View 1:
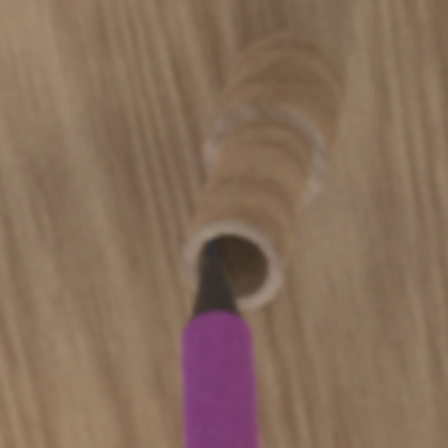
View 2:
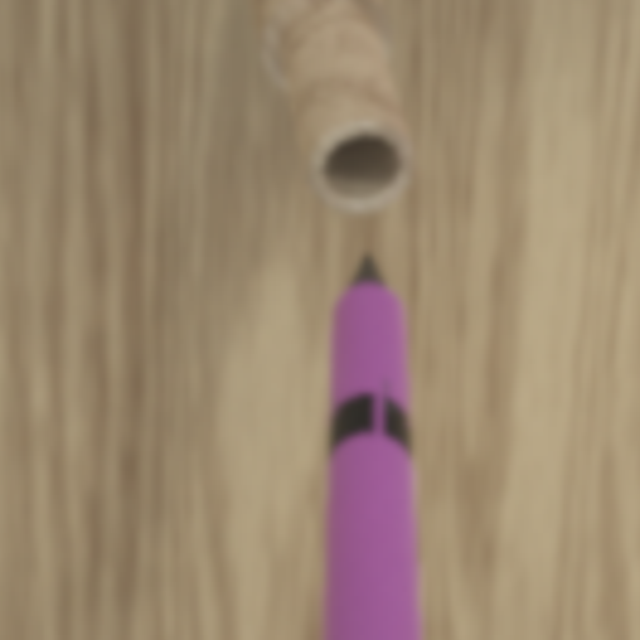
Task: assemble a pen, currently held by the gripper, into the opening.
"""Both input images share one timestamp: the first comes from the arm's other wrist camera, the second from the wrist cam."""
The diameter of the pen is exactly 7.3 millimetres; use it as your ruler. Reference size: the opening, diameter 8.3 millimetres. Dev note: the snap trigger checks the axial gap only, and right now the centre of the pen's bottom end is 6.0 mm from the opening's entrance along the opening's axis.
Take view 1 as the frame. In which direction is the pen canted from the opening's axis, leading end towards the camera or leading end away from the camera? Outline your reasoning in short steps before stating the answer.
Leading end at [212, 240]
20 mm back along its center line: [218, 372]
If it were straight, that would be at [178, 340]
The difference has a component of 21.9 px away from the camera
At about 8.41 px/mm, that's 21.9 / 8.41 = 2.6 mm
Its tail end leans asin(2.6 / 20) = 7° that way, so its leading end points towards the camera
Final answer: Towards
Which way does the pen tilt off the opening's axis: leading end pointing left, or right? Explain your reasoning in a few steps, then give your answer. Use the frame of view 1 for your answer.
Leading end at [212, 240]
20 mm back along its center line: [218, 372]
If it were straight, that would be at [178, 340]
The difference has a component of 48.1 px right
At about 10.09 px/mm, that's 48.1 / 10.09 = 4.8 mm
Its tail end leans asin(4.8 / 20) = 14° that way, so its leading end points left
Final answer: Left
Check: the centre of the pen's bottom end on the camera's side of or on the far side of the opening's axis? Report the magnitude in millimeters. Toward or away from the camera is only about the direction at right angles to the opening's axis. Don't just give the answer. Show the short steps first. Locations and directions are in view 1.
View 1: leading end at [212, 240], opening at [231, 267]
View 2: leading end at [367, 257], opening at [362, 169]
Let g be the gap along the axis, d the offset away from view 1's camera, and s the offset to the right in view 1
s ≈ -3.0 mm
In view 1 it looks -2.1 mm out along the axis: 0.53 g + 0.85 d + 0.01 s = -2.1
In view 2 it looks 8.8 mm out along the axis: 0.57 g - 0.62 d - 0.54 s = 8.8
Solving: g = 5.9 mm, d = -6.1 mm
Final answer: 6.1 mm to the camera's side
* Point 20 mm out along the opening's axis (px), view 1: [201, 366]
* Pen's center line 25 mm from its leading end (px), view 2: [368, 364]
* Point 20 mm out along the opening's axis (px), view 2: [393, 284]
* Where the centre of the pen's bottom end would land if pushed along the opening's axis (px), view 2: [359, 223]
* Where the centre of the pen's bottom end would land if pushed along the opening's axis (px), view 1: [221, 213]
